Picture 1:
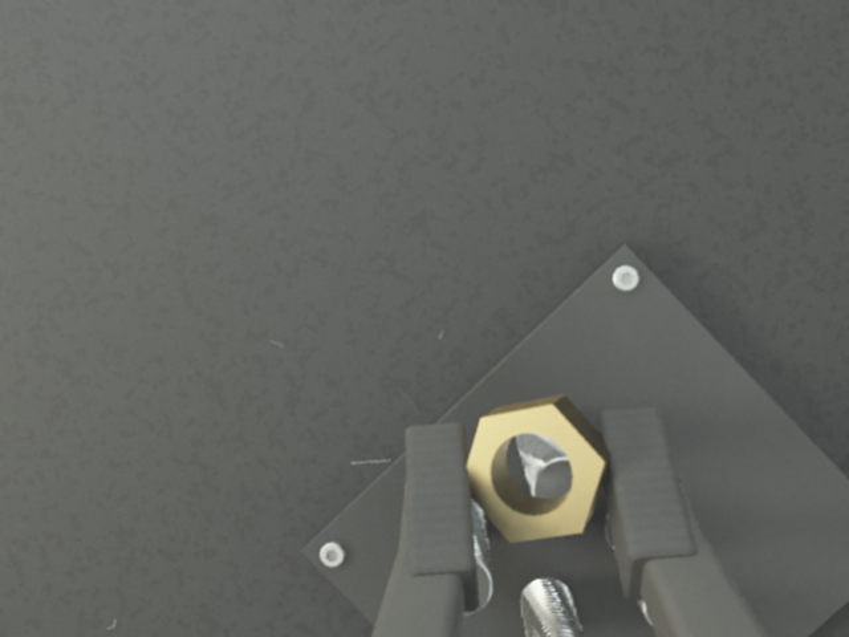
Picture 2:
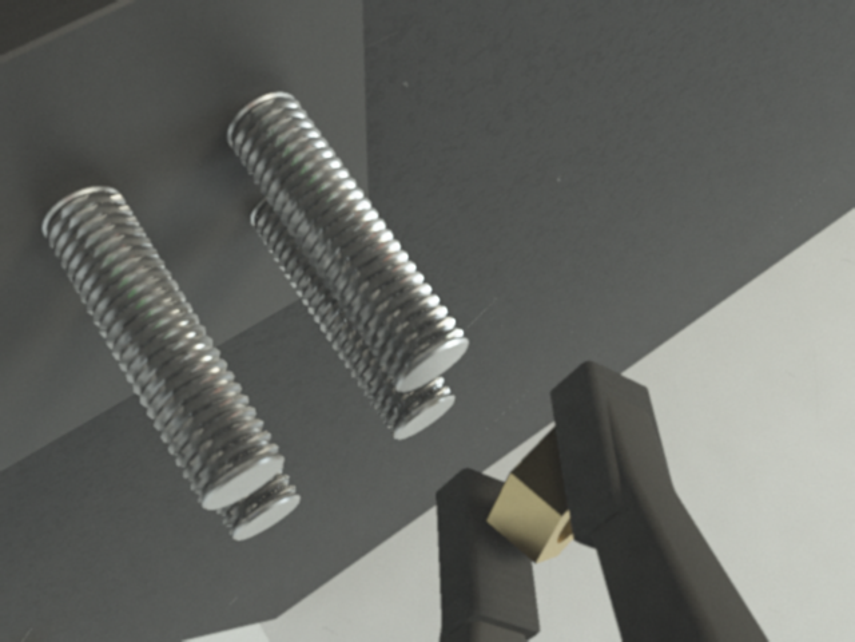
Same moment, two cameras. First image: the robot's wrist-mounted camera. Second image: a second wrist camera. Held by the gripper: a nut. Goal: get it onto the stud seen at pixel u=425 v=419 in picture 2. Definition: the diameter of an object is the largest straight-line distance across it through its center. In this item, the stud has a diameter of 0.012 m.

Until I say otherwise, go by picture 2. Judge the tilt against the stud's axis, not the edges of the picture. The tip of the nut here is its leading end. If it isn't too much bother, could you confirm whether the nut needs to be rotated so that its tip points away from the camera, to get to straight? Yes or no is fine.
No
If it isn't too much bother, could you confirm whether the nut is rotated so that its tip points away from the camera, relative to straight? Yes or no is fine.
Yes
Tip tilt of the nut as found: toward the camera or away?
As found, the tip is tilted 9.0° away from the camera.
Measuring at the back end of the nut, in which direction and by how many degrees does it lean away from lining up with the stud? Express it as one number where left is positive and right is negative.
-14.2°
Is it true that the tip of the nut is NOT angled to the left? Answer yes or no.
no
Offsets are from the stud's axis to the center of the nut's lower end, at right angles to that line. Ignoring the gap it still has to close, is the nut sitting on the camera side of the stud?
No
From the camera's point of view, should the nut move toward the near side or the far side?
Toward the near side.
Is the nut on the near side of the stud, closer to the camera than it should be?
No
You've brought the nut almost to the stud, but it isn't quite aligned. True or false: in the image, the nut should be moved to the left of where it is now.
True
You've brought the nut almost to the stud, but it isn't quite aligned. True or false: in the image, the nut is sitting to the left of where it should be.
False
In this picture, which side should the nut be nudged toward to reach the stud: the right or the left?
It should be nudged toward the left.
